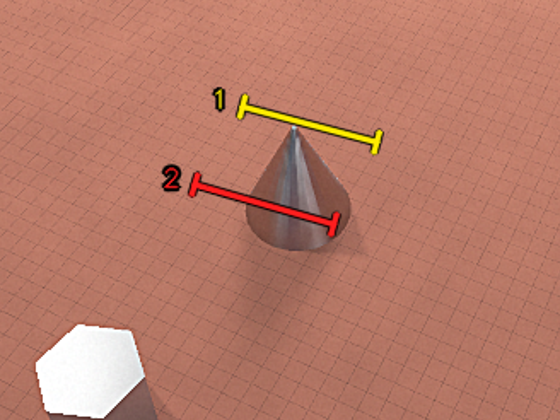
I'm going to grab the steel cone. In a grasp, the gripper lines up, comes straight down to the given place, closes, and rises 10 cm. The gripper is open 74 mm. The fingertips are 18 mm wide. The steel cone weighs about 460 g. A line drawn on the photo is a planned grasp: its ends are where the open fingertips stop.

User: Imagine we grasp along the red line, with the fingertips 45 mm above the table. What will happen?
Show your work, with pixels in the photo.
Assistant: Open fingertips: [194, 184] and [333, 224]
Way in: clear.
Between the pads: nothing. They close 18 mm to the side of it.
Answer: The fingers miss it, and close on air.
